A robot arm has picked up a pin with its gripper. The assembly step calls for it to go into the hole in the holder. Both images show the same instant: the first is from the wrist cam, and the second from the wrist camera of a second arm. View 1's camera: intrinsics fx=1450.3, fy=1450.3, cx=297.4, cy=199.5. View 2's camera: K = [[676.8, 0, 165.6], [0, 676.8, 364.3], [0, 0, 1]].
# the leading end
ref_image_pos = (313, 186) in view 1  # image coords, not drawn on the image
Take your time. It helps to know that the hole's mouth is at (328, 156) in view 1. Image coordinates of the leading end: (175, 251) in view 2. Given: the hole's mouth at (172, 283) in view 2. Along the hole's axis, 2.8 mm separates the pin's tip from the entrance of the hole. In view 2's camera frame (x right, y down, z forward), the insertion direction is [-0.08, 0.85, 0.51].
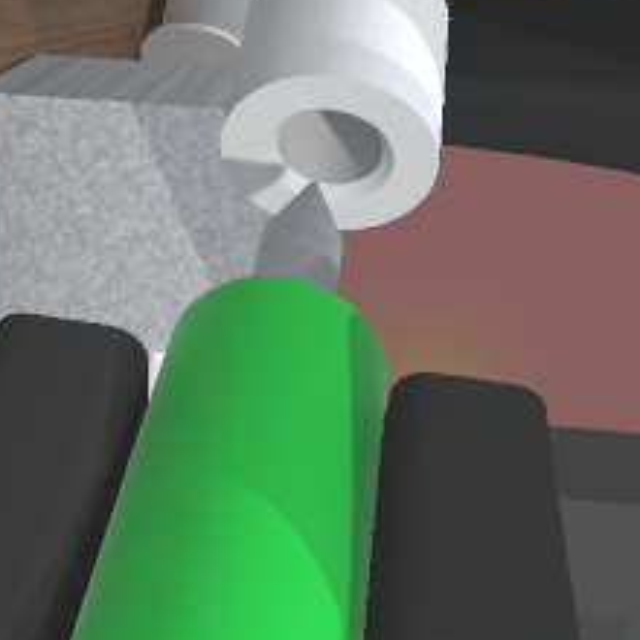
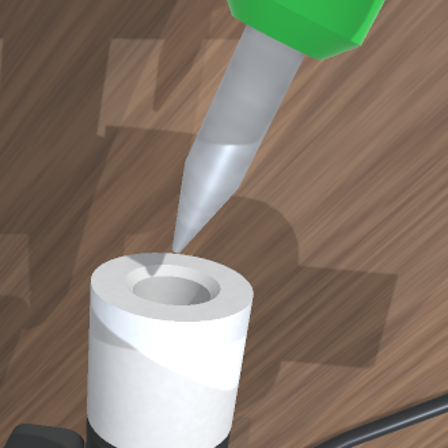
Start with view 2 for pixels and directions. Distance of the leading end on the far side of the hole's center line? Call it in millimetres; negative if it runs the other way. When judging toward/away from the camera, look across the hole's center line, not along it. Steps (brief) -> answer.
View 2: leading end at (175, 251), hole at (172, 283)
View 1: leading end at (313, 186), hole at (328, 156)
Let g be the gap along the axis, d the offset away from view 2's camera, and s the offset to the right in view 2
s ≈ 0.0 mm
In view 2 it looks 2.8 mm out along the axis: 0.91 g + 0.41 d = 2.8
In view 1 it looks -0.7 mm across the axis (right is positive): -1.0 d - 0.07 s = -0.7
Solving: g = 2.8 mm, d = 0.7 mm
Final answer: 0.7
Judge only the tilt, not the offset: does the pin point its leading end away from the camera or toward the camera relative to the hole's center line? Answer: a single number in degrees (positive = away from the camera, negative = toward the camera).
0
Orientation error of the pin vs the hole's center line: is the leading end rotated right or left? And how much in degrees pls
Left, 19°
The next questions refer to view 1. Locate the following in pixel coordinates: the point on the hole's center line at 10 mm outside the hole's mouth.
(312, 276)
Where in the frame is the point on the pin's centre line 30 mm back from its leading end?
(249, 499)
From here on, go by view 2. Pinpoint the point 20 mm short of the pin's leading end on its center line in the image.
(290, 9)
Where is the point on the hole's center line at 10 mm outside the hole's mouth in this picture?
(183, 168)
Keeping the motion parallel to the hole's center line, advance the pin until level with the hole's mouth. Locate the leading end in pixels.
(172, 280)
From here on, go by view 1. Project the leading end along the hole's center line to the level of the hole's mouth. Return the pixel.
(318, 155)
